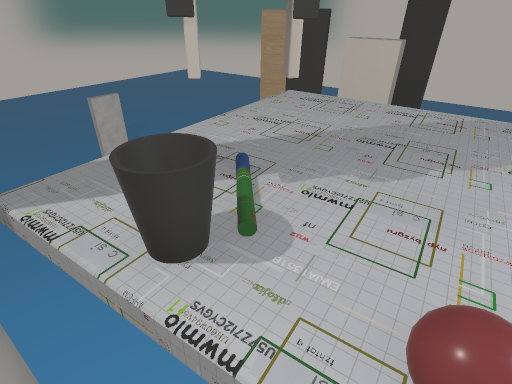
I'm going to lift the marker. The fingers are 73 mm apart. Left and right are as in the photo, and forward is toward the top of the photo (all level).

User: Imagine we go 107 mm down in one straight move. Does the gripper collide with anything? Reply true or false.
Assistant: false
